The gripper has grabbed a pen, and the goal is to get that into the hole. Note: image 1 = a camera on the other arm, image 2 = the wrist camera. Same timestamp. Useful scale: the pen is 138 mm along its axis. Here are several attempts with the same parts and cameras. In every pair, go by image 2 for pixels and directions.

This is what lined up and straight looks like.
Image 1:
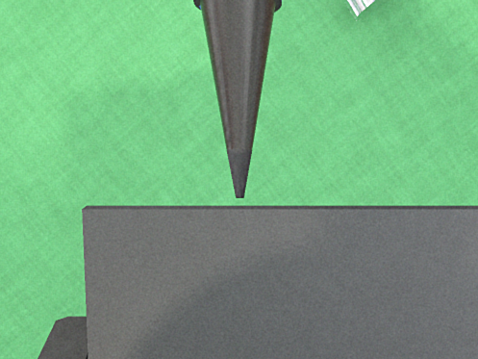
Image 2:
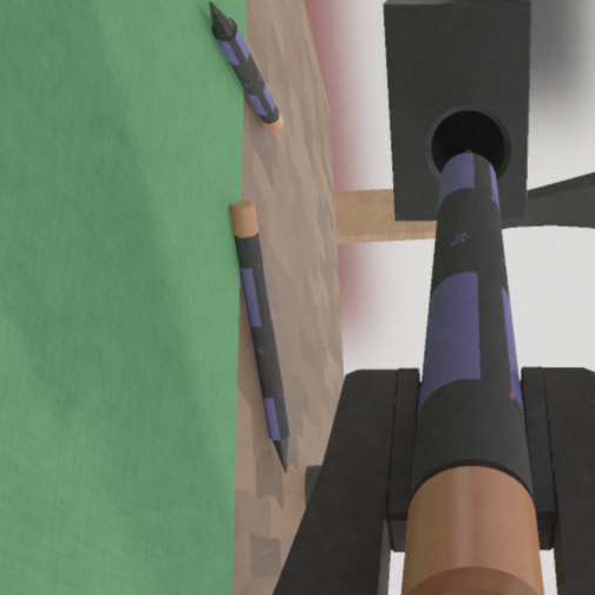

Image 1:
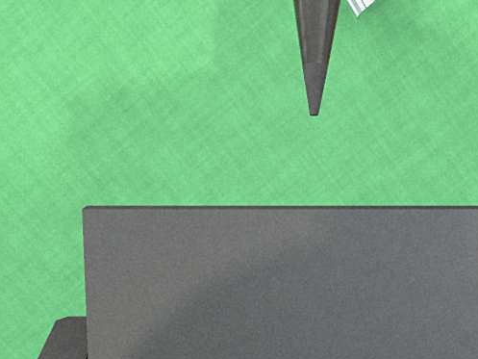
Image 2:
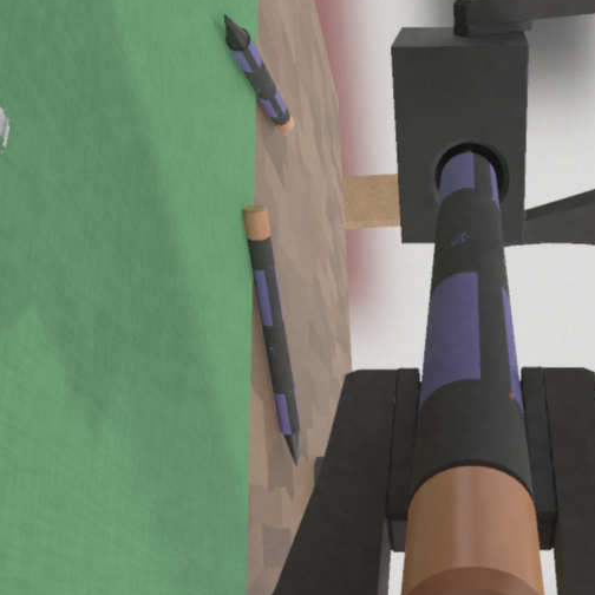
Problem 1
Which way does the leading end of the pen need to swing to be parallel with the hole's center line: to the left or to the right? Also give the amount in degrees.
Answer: 1° right
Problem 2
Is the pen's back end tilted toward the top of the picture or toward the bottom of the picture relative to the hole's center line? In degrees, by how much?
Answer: 1° up
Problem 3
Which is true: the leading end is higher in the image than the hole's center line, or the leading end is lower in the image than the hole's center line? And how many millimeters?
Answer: 9.1 mm higher
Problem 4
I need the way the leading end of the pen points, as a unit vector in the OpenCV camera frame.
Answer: [-0.01, -0.51, 0.86]

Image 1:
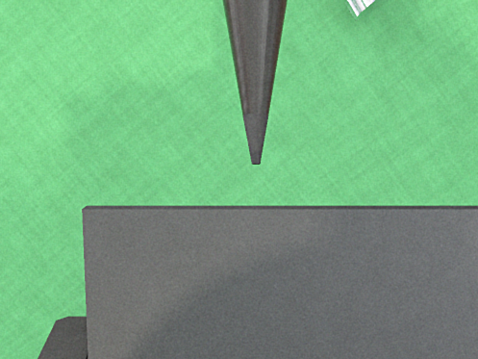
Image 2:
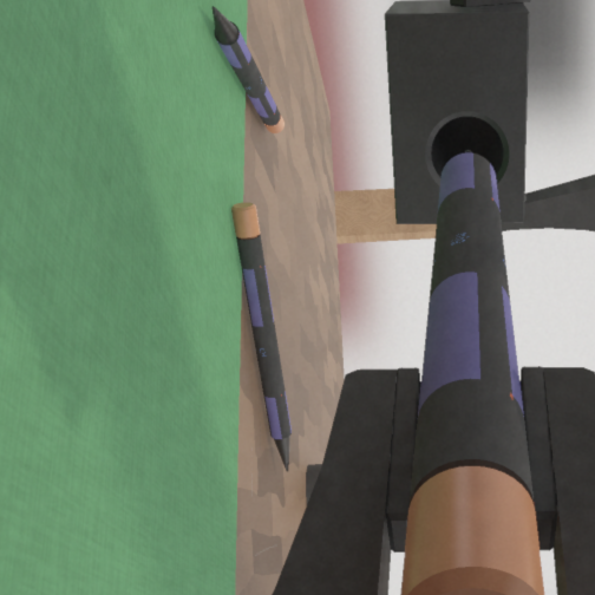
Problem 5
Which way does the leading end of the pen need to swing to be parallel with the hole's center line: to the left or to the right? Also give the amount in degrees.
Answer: 0°
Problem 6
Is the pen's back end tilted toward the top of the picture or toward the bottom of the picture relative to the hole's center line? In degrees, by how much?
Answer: 0°
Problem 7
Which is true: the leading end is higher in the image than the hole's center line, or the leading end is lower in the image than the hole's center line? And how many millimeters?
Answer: 2.0 mm higher
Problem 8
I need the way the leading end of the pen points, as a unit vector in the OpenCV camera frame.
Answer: [-0.01, -0.51, 0.86]

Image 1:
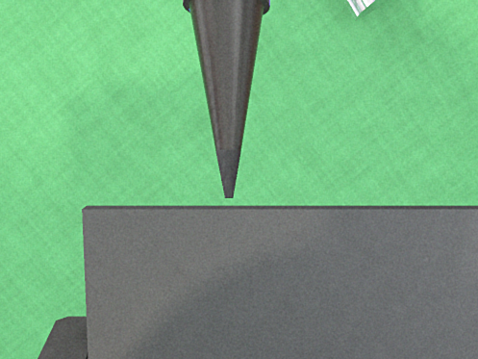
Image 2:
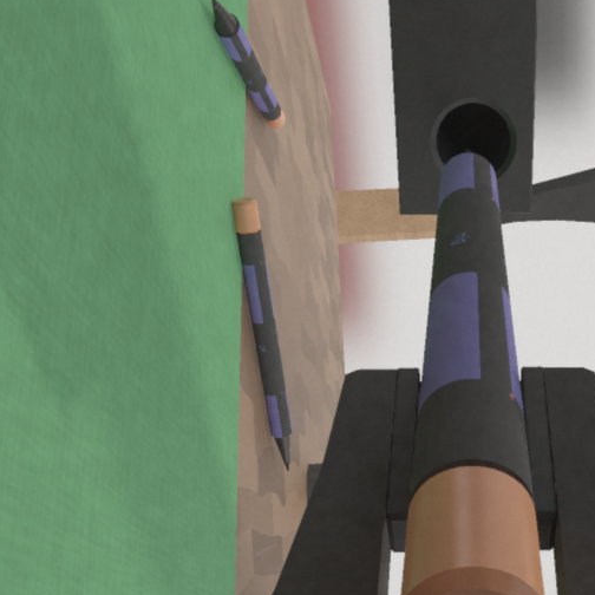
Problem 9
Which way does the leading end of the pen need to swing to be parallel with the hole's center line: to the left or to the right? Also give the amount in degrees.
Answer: 0°
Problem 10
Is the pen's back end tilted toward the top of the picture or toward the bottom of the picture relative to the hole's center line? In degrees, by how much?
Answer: 0°
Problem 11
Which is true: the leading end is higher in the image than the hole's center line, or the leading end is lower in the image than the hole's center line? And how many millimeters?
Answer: 1.5 mm lower
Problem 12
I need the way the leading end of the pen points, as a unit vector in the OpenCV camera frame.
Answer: [-0.01, -0.51, 0.86]
